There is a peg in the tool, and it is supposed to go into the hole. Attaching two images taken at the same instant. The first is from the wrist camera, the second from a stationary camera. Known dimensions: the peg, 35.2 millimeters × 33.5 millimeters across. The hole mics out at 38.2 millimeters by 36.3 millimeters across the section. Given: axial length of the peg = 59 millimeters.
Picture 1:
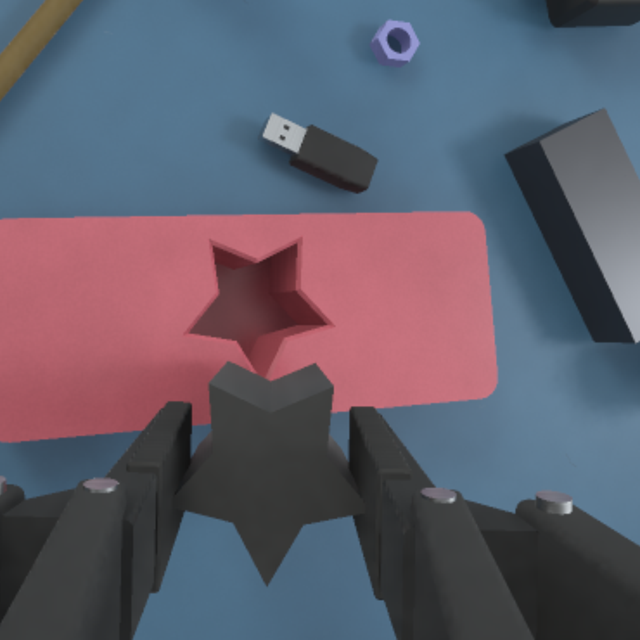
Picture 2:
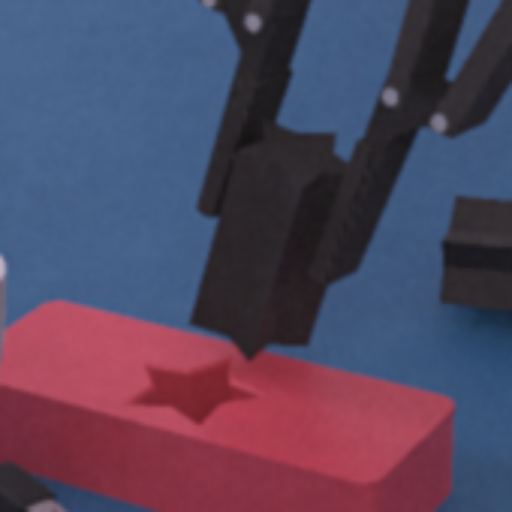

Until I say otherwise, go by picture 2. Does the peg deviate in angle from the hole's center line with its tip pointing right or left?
Left

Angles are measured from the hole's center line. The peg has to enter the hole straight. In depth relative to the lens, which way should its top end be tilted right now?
Away from the lens

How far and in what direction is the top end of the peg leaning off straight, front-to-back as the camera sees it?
9° toward the camera

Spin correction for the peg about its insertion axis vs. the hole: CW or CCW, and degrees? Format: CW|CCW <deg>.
CCW 4

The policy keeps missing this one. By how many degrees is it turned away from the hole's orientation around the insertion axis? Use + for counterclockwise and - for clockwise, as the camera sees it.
-4°

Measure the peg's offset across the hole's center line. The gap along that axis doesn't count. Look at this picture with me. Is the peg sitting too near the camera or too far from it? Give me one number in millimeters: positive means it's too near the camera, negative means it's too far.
-24.4 mm

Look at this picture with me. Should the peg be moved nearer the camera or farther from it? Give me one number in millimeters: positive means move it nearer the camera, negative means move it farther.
+24.4 mm

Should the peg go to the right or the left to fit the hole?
It should go to the left.

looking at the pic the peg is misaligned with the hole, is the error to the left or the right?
to the right
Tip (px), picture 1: (270, 422)
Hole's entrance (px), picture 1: (259, 305)
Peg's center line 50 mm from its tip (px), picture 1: (269, 463)
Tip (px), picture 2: (248, 324)
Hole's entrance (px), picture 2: (193, 388)
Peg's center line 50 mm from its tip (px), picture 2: (291, 179)
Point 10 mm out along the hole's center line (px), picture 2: (192, 357)
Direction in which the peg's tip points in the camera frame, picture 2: [-0.18, 0.76, 0.63]
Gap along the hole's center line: 7.5 mm
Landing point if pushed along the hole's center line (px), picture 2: (248, 347)
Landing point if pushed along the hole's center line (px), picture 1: (262, 419)

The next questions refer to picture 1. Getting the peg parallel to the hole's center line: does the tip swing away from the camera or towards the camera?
Towards

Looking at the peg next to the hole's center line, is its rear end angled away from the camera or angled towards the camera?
Towards
